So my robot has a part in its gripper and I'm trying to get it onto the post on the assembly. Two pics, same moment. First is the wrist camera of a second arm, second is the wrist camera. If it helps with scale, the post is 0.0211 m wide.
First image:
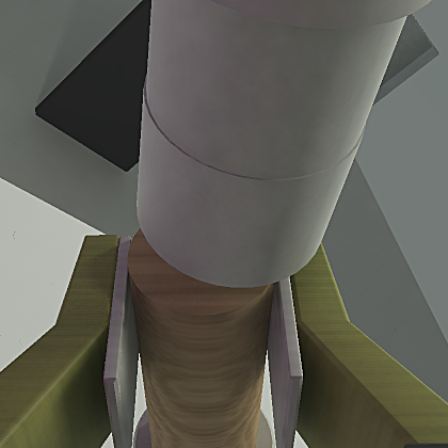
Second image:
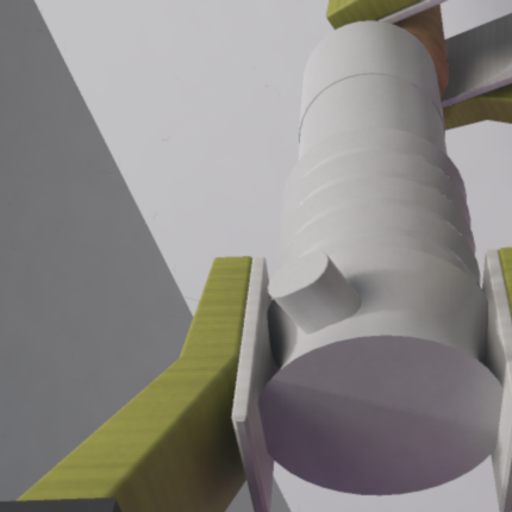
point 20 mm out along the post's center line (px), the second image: (401, 141)
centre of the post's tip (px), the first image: (202, 255)
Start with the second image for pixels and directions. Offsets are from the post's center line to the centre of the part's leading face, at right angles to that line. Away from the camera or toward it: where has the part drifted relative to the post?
Toward it
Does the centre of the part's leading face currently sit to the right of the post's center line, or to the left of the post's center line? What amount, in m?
0.005 m left
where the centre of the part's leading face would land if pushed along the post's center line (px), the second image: (369, 70)
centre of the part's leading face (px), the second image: (370, 84)
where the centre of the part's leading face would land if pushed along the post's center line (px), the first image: (230, 234)
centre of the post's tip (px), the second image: (397, 77)
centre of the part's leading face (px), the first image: (231, 211)
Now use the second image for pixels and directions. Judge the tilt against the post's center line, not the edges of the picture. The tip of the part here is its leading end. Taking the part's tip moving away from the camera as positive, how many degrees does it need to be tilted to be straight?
-8°
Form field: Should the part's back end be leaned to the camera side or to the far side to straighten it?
The back end should be leaned 8° to the far side.
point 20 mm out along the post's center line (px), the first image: (201, 145)
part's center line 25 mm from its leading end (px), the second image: (372, 154)
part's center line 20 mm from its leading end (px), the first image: (255, 100)
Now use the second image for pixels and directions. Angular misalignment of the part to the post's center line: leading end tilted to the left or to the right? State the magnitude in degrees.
0°
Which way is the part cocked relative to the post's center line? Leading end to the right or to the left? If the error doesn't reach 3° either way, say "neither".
neither
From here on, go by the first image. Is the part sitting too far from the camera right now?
Yes
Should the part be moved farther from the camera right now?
No
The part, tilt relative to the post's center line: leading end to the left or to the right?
left
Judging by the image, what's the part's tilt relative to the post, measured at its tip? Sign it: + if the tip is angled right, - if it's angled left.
-7°
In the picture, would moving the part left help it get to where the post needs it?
Yes
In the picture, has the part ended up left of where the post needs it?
No
